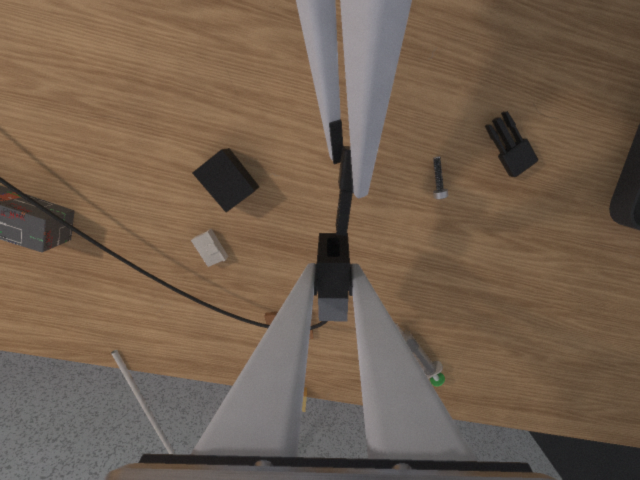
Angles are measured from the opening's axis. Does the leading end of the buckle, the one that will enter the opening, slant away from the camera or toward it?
toward
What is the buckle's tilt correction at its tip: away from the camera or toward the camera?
The tip needs 12° away from the camera.
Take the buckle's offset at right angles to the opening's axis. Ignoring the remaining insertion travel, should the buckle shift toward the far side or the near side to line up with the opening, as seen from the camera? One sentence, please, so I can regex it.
It should shift toward the near side.
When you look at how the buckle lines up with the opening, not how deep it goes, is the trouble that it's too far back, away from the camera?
Yes
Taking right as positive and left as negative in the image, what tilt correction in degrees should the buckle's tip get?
6°
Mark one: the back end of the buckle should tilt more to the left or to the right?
left
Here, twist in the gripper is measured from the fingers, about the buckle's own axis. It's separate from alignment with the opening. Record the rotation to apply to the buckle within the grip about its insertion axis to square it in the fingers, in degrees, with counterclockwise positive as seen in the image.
+27°
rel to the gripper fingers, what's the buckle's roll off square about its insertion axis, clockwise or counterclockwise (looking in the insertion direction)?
clockwise
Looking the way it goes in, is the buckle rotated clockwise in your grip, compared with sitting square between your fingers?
Yes
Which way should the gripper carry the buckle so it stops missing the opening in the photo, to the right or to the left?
It should carry it to the left.
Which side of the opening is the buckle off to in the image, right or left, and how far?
Right, 4 mm
